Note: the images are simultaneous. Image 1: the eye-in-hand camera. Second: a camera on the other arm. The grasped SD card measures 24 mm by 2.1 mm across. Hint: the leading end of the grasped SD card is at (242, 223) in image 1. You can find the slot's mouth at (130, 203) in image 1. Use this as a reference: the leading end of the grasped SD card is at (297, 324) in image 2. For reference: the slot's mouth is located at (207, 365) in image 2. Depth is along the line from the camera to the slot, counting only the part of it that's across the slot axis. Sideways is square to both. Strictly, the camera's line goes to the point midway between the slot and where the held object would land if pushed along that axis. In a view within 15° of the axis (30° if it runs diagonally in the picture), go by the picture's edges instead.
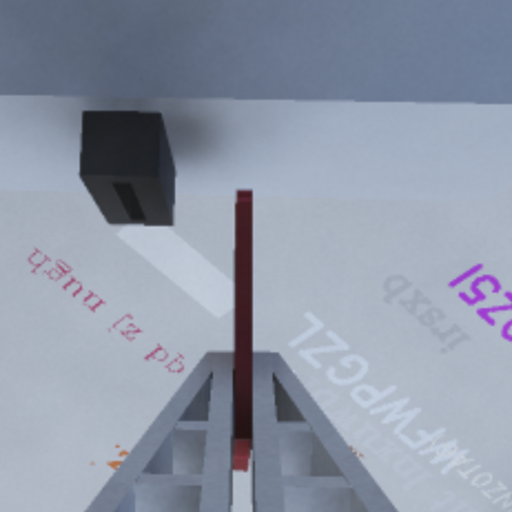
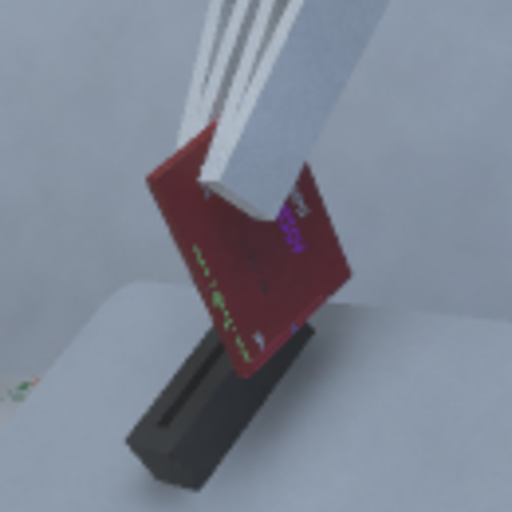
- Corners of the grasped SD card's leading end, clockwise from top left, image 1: (235, 188), (252, 188), (248, 252), (234, 252)
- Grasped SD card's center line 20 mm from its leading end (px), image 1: (242, 365)
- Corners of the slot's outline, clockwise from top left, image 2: (246, 305), (257, 307), (166, 428), (155, 426)
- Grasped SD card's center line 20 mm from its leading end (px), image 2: (245, 205)
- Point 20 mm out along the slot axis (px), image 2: (136, 270)
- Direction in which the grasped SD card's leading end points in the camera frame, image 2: [0.38, 0.78, 0.50]
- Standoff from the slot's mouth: 4 mm
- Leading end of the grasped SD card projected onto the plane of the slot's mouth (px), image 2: (310, 343)
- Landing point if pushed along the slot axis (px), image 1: (243, 195)
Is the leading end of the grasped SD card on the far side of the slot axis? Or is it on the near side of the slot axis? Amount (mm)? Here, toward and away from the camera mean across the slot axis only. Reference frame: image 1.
8 mm to the near side
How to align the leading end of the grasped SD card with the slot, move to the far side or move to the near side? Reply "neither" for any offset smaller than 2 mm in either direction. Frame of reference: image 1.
Far side
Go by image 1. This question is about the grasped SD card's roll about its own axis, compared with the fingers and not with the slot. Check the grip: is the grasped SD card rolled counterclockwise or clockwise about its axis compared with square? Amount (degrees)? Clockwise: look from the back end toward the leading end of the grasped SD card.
1° clockwise
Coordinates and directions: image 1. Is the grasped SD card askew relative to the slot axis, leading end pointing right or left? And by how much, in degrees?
1° left
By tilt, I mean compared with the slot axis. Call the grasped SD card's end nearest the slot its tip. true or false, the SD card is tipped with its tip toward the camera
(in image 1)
false
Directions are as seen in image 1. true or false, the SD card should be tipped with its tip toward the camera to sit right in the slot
true
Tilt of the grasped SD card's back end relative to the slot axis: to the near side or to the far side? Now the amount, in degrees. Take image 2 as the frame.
4° to the far side
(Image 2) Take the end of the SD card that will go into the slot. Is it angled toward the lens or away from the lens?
Toward the lens
